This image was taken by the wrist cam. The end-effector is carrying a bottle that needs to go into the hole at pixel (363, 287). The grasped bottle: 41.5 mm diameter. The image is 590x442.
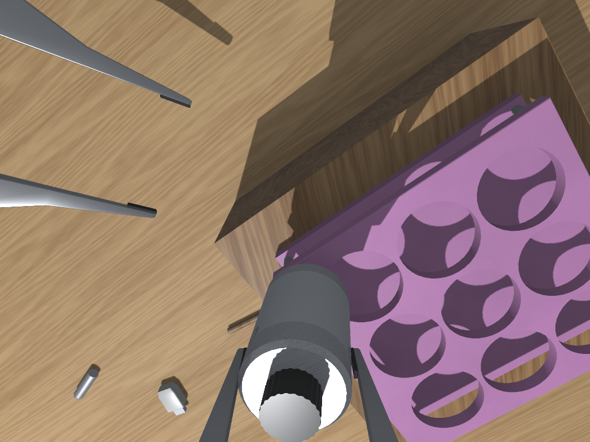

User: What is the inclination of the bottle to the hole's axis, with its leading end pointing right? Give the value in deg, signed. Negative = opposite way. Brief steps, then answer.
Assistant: Leading end at (307, 299)
50 mm back along its center line: (297, 365)
If it were straight, that would be at (310, 365)
The difference has a component of 12.2 px left
At about 2.56 px/mm, that's 12.2 / 2.56 = 4.8 mm
Its rear end leans asin(4.8 / 50) = 6° that way, so its leading end points right
Final answer: 6
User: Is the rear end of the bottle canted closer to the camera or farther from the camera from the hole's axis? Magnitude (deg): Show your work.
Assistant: If it were straight, the bottle would be seen about 31° from end-on
It's seen about 31° from end-on
Its rear end leans 31 - 31 = 0°
Final answer: 0 deg
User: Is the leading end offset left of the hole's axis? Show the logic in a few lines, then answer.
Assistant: Leading end at (307, 299), hole at (363, 287)
Gap along the axis ≈ 11.2 mm
Pushed straight in, it lands at (307, 288)
Its miss has a component of 55.3 px left
Scale that way ≈ 1.89 px/mm
Offset = 55.3 / 1.89 = 29.3 mm
Final answer: yes
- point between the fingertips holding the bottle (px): (298, 351)
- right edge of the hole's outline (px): (403, 281)
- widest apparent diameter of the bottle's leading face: 74 px
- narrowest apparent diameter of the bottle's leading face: 65 px
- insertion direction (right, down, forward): [0.00, -0.32, 0.95]
